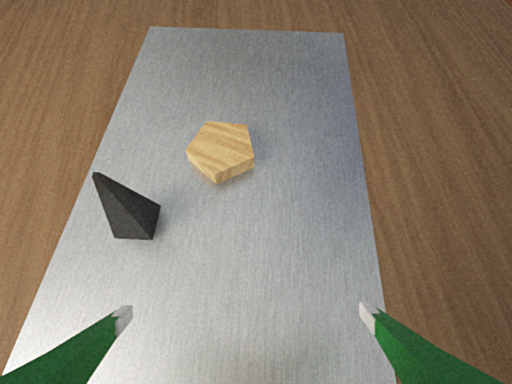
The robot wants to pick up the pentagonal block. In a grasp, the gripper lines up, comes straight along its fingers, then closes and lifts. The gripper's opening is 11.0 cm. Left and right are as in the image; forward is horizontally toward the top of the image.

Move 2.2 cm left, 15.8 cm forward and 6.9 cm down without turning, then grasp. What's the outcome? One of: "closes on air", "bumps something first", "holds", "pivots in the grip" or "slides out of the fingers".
holds

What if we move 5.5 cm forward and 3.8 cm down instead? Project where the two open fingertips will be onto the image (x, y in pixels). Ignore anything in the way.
(170, 233) and (328, 231)

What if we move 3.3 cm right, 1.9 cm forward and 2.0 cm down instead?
(209, 281) and (399, 279)

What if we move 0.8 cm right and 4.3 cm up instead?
(110, 296) and (420, 293)

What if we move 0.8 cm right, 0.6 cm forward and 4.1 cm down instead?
(173, 309) and (350, 307)

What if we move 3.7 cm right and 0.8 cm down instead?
(210, 313) and (426, 310)

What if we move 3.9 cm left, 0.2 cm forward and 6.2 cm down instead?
(112, 319) and (273, 317)
